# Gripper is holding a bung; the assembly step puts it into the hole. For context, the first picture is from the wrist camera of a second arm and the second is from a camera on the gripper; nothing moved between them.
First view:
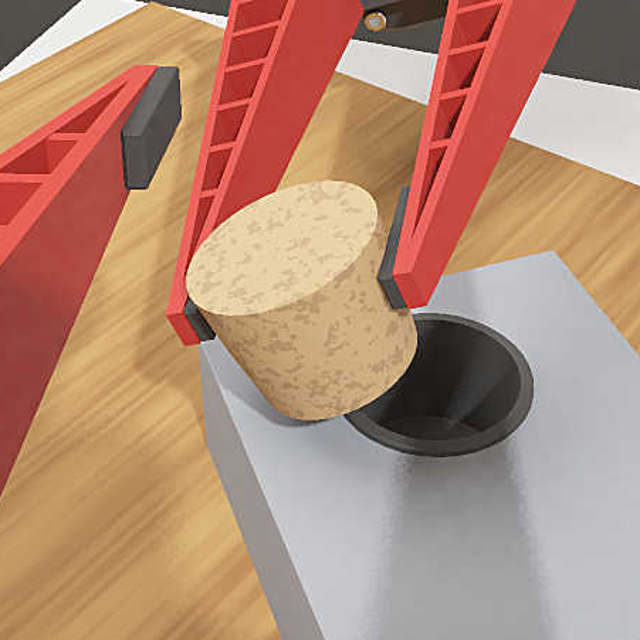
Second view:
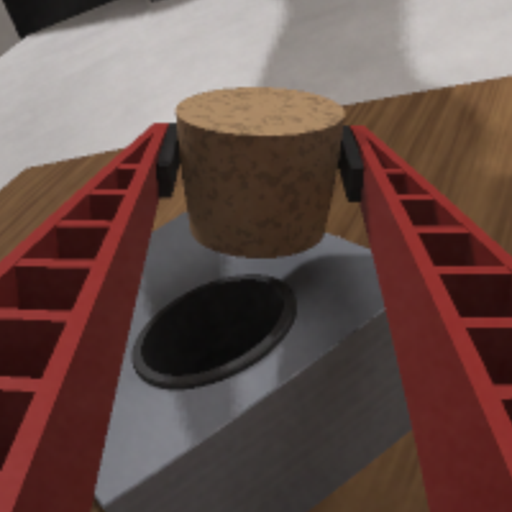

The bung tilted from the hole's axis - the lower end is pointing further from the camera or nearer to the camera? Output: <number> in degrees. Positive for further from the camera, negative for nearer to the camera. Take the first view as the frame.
-1
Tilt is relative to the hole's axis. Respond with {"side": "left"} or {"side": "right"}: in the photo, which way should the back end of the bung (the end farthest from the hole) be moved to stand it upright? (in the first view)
{"side": "right"}
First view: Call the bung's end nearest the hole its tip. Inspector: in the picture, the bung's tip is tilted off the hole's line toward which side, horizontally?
Right
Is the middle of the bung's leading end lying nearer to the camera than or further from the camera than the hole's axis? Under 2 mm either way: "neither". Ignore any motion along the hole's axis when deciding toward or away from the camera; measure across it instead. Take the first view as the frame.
Nearer
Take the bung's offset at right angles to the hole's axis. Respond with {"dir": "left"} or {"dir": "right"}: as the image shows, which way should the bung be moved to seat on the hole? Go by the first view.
{"dir": "right"}
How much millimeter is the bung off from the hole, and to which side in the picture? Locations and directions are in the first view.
14.6 mm to the left
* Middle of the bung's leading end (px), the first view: x=339, y=359
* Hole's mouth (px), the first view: x=433, y=376
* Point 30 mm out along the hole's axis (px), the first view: x=441, y=227
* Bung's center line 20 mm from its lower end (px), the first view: x=288, y=259
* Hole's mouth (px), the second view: x=211, y=324
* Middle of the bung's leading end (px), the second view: x=257, y=227
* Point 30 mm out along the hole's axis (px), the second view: x=144, y=184
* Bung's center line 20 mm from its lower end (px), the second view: x=259, y=124
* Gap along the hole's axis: 1.06 cm
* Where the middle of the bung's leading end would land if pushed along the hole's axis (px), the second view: x=277, y=274
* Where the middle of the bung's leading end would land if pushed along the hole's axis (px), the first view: x=339, y=409
